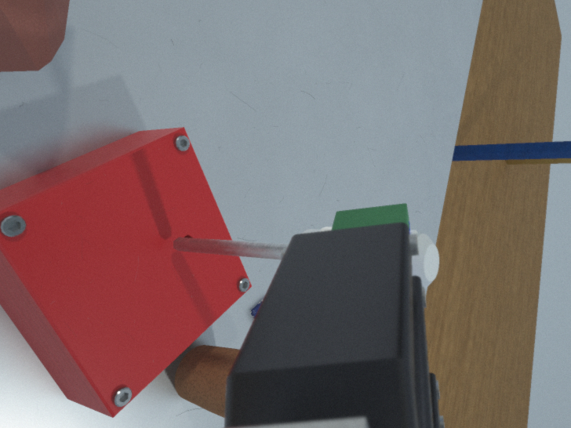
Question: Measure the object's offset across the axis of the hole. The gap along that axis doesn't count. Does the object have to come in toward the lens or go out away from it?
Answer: out

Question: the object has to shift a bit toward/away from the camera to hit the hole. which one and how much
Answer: away, 9 mm

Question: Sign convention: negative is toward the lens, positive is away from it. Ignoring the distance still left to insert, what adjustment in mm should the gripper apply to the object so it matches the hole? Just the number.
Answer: 9

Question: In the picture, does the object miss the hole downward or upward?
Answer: It misses downward in the picture.

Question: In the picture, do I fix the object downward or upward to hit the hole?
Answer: Fix it upward in the picture.
